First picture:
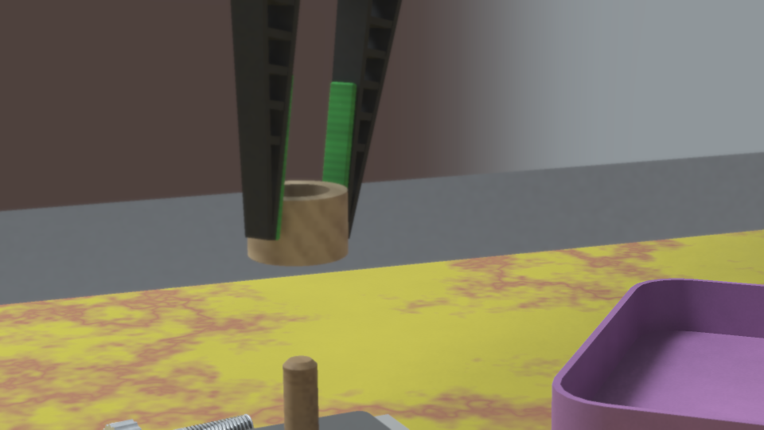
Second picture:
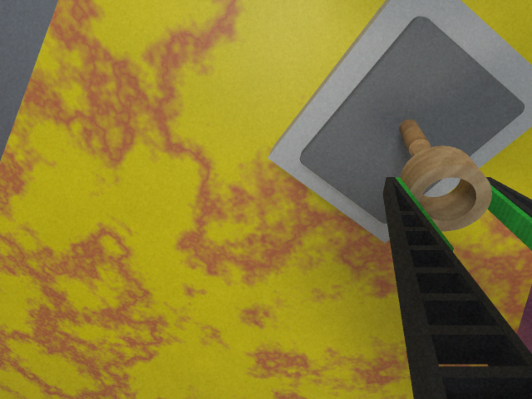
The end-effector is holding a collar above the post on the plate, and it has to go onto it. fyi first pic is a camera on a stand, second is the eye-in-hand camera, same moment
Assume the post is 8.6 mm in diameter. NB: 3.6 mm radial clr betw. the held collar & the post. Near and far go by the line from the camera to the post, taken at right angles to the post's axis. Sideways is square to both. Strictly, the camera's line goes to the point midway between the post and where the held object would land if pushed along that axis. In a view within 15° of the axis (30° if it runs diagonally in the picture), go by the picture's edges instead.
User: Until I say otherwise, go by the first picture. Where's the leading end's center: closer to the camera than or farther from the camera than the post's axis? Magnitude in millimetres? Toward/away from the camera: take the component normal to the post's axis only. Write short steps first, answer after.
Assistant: The first picture: leading end at x=298, y=254, post at x=299, y=359
The second picture: leading end at x=436, y=177, post at x=420, y=149
Let g be the gap along the axis, d the offset away from the first picture's camera, and s the offset to the right in the first picture
s ≈ 0.2 mm
In the first picture it looks 25.2 mm out along the axis: 0.95 g + 0.31 d = 25.2
In the second picture it looks 0.2 mm across the axis (right is positive): 1.0 d - 0.03 s = 0.2
Solving: g = 26.5 mm, d = 0.2 mm
So: farther, 0.2 mm

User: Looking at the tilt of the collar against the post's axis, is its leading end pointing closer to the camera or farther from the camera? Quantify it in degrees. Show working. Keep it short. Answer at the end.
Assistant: If it were straight, the collar would be seen about 76° from end-on
It's seen about 76° from end-on
Its back end leans 76 - 76 = 0°
So: 0 deg
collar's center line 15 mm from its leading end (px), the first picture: x=296, y=193
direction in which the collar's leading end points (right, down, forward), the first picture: [0.01, 0.98, 0.22]
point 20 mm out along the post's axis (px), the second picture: x=431, y=169
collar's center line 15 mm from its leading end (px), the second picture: x=447, y=199
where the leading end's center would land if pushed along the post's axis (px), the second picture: x=421, y=150
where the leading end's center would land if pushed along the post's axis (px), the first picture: x=300, y=358
